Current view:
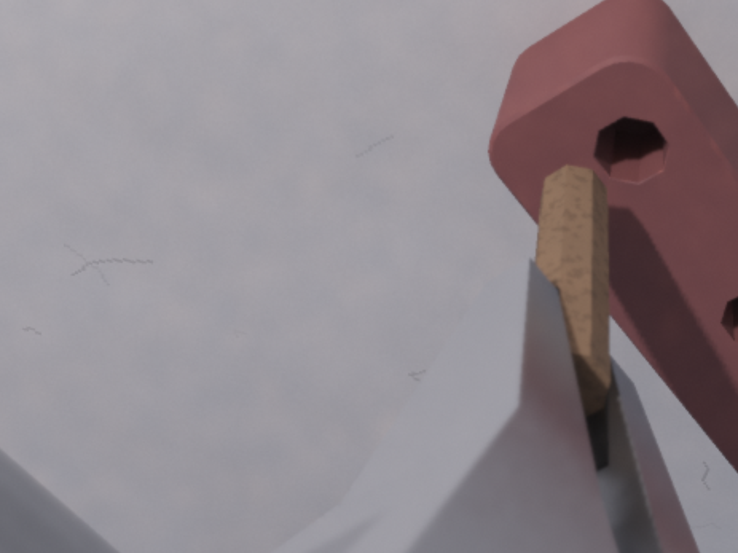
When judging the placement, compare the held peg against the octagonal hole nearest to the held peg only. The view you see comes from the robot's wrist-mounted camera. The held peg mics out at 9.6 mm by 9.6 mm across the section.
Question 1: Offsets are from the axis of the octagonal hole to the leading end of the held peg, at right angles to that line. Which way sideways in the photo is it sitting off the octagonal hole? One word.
left
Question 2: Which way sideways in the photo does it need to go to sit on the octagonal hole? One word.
right
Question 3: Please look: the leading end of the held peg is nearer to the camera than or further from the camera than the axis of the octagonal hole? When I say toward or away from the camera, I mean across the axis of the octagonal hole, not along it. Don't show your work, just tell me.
further
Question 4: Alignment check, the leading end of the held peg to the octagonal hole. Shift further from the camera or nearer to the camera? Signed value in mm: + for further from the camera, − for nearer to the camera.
-3.8
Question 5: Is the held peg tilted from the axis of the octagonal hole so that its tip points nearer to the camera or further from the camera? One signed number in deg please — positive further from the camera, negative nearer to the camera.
3
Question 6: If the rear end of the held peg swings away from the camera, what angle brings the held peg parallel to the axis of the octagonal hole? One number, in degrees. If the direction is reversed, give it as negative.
3
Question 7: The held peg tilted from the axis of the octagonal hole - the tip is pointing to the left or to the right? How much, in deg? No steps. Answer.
left, 3°
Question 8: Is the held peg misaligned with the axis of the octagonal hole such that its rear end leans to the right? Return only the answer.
yes
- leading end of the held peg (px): (573, 195)
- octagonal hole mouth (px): (631, 150)
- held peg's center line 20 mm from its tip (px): (571, 264)
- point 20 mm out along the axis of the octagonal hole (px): (625, 218)
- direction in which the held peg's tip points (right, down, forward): [0.03, -0.44, 0.90]
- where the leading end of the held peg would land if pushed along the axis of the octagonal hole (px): (578, 165)
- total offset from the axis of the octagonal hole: 8.8 mm
